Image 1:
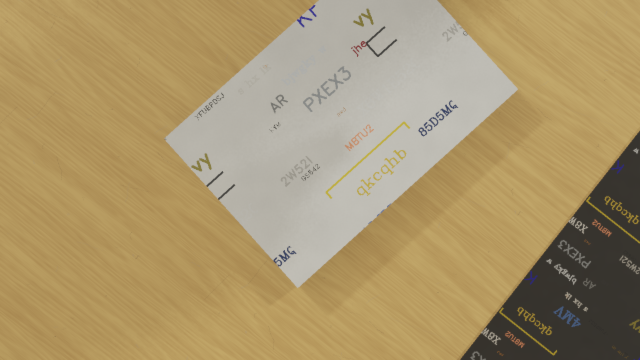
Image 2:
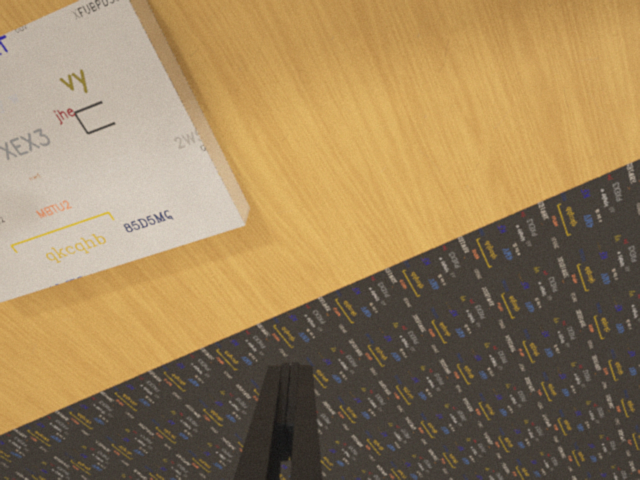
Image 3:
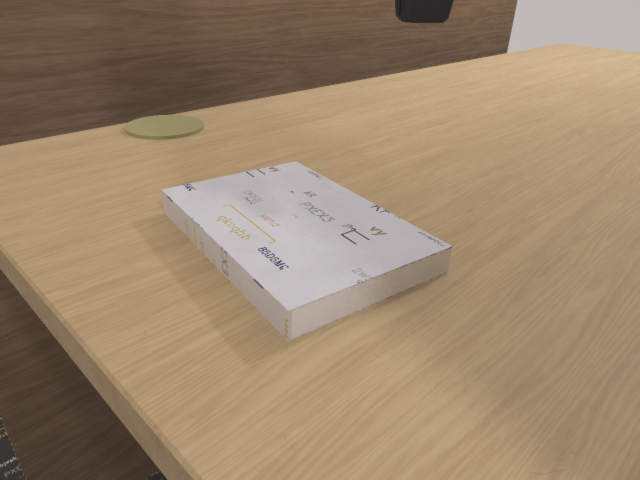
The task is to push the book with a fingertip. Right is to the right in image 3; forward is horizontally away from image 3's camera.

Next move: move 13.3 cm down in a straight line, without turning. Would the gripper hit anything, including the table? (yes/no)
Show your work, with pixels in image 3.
Path of the gripper's tip: [420, 21] to [383, 337]
Height above the table: 15.7 cm to 2.4 cm
Nothing is in the way.
Answer: no
